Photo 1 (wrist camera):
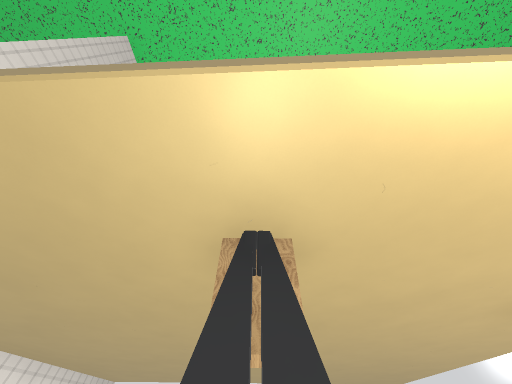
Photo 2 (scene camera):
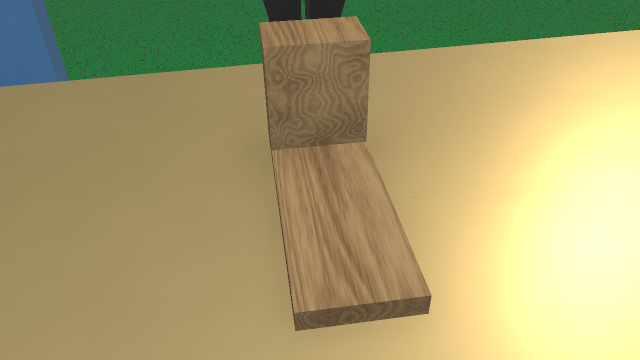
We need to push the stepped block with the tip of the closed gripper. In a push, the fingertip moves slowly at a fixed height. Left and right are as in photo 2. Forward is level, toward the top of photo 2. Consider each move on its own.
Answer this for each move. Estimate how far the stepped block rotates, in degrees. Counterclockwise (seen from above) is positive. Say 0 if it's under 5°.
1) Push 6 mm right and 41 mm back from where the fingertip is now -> 0
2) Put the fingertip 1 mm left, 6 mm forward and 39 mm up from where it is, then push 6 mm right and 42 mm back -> 0
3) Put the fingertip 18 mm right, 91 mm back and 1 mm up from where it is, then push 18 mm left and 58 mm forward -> 0
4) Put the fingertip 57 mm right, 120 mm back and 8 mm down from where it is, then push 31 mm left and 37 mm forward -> -21
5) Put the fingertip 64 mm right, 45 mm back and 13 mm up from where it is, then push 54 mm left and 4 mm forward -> 25
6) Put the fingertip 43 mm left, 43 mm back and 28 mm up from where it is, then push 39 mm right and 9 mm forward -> -22
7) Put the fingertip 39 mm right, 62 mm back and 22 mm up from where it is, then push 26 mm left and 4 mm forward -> 0
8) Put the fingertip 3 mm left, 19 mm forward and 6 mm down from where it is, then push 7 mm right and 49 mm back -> 0
